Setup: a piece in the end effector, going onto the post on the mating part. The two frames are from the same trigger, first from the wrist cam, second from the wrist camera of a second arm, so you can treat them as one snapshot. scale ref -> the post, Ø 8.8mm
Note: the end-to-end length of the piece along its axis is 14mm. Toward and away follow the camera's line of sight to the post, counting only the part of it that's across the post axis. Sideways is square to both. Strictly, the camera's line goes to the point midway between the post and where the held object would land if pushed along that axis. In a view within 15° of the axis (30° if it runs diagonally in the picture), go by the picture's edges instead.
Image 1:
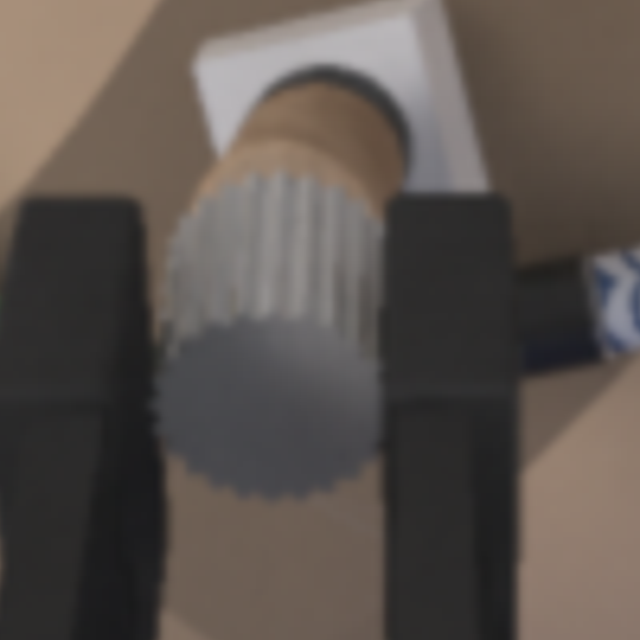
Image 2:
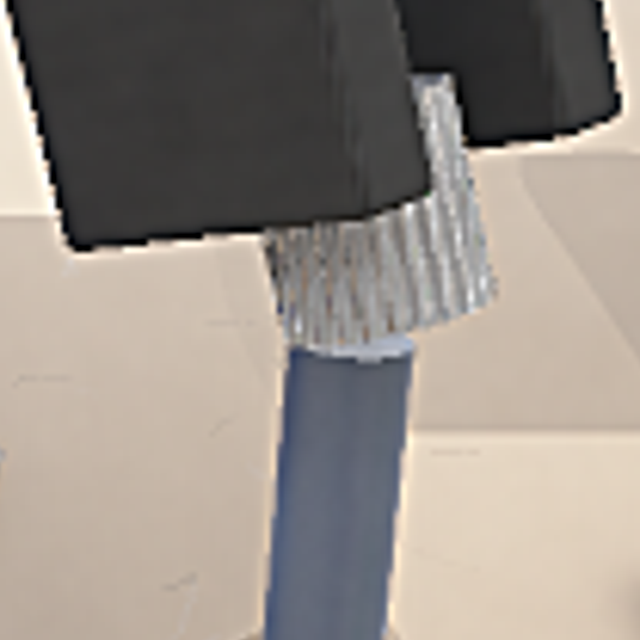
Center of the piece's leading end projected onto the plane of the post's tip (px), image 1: (290, 249)
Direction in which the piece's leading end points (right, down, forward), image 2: [0.22, 0.93, 0.29]
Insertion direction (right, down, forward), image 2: [-0.09, 0.91, 0.40]
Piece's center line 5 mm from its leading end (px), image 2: (374, 244)
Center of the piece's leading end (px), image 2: (391, 318)
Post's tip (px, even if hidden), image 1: (227, 337)
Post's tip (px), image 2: (351, 338)

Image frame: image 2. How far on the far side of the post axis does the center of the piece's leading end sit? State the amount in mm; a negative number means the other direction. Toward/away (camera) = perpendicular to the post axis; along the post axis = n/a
-7.0

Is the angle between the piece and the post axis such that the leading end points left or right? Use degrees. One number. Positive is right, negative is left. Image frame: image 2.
18

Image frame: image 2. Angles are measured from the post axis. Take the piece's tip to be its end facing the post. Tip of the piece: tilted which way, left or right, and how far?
18° to the right

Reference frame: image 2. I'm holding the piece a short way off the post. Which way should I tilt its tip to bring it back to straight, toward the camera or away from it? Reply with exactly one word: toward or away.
away
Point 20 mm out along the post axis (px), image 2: (378, 48)
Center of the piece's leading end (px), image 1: (281, 266)
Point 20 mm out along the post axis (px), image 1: (169, 446)
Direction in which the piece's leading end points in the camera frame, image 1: [0.00, -0.53, 0.85]
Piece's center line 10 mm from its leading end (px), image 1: (275, 363)
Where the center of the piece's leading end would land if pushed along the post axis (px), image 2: (385, 373)

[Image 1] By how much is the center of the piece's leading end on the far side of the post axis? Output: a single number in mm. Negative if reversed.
-7.4
